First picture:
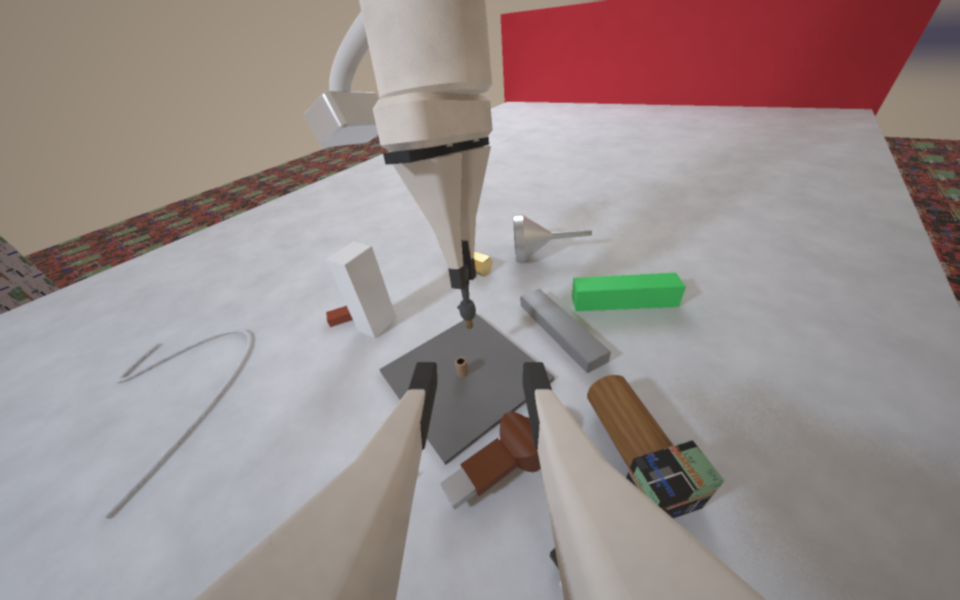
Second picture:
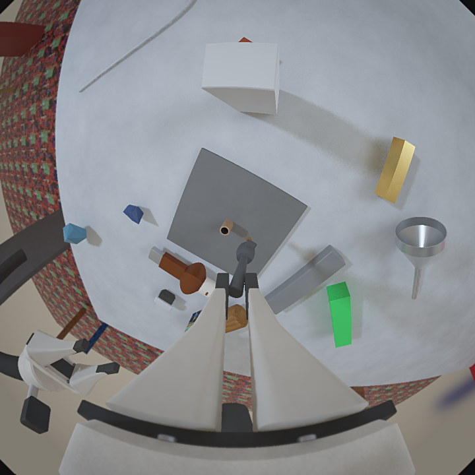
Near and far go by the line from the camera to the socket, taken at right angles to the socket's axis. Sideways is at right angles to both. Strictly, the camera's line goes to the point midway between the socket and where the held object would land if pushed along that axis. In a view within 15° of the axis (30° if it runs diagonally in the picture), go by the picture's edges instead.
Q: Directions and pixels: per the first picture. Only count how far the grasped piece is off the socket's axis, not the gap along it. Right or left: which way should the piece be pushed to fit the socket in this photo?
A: It should be pushed to the left.

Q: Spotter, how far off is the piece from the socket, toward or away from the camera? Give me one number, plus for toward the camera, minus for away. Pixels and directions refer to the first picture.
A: -21 mm

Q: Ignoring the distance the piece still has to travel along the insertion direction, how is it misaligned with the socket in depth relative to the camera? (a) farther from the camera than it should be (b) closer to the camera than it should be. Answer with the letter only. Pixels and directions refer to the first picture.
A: a
